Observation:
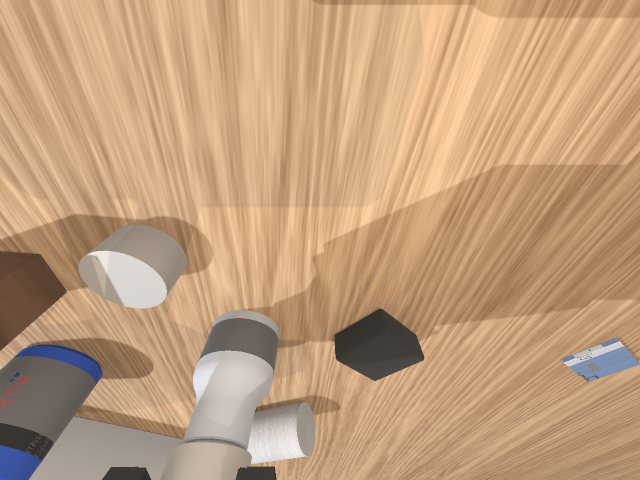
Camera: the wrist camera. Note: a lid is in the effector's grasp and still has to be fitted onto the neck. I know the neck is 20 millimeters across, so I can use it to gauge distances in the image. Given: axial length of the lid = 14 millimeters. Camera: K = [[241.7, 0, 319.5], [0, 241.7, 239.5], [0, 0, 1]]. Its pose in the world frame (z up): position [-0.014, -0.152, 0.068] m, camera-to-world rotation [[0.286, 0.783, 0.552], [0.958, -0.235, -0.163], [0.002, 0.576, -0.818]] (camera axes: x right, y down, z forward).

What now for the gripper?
It's lined up and straight, so guide it straight on.

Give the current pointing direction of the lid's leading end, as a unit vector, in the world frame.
[0.00, 0.00, -1.00]

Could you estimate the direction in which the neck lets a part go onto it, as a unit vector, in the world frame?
[0.00, 0.00, -1.00]
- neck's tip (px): (214, 449)
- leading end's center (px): (212, 454)
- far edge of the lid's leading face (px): (210, 464)
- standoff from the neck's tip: 0.13 cm
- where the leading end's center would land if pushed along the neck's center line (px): (214, 448)
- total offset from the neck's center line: 0.02 cm
